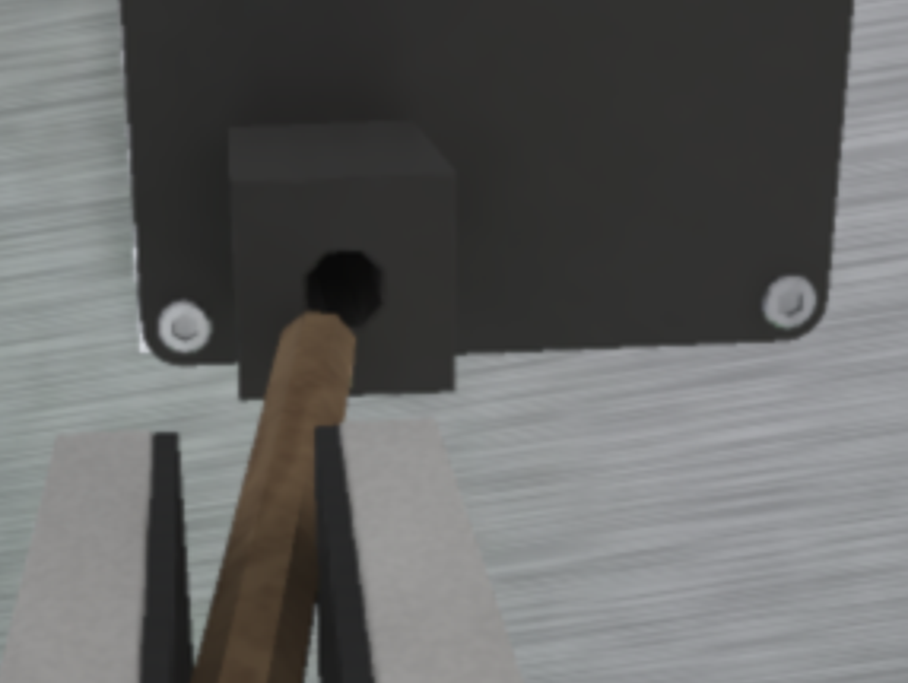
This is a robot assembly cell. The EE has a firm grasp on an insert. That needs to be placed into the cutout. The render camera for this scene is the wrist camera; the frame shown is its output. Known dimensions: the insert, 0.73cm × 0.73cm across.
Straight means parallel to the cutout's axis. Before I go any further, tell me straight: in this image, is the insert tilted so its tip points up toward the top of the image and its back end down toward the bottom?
Yes
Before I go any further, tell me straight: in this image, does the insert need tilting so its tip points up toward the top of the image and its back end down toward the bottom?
No
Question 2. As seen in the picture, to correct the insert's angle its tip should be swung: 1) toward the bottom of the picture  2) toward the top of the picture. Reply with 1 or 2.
1
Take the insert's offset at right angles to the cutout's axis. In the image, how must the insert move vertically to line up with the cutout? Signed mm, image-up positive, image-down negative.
+5.5 mm
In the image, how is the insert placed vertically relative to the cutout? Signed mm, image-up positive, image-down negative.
-5.5 mm
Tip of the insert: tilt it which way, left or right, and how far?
7.1° to the left
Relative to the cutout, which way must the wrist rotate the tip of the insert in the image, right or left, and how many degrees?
Left, 7.1 degrees
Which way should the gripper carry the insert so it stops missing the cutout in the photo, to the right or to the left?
It should carry it to the right.
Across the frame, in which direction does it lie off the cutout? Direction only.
left
